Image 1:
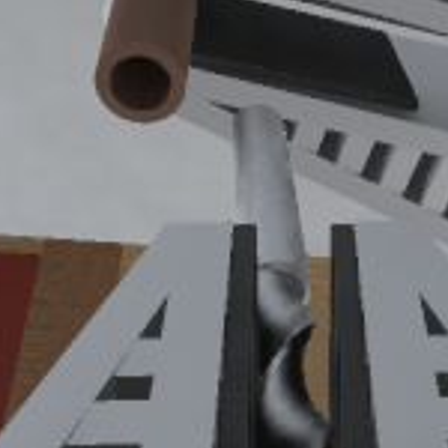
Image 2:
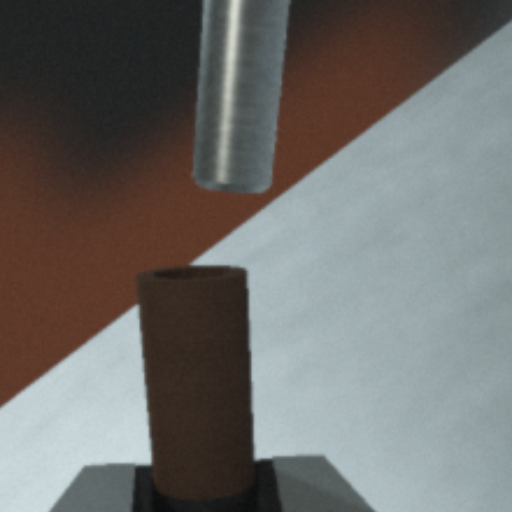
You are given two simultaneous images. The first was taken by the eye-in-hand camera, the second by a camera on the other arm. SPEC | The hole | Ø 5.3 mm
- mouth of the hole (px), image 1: (140, 83)
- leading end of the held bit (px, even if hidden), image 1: (257, 127)
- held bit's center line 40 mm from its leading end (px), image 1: (294, 434)
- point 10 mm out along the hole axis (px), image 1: (128, 147)
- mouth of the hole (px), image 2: (191, 273)
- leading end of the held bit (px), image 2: (230, 189)
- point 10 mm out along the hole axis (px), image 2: (181, 112)
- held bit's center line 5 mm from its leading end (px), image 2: (239, 91)
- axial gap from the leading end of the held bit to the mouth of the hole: 5.8 mm
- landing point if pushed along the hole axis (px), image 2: (235, 293)
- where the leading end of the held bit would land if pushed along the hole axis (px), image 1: (258, 91)

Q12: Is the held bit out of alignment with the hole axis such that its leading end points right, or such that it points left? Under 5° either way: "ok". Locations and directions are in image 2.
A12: left

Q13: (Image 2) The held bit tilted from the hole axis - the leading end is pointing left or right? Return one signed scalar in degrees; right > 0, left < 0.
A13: -8

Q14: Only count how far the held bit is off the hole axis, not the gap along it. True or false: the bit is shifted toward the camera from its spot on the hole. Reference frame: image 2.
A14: True

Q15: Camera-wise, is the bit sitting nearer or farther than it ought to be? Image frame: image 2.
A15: nearer
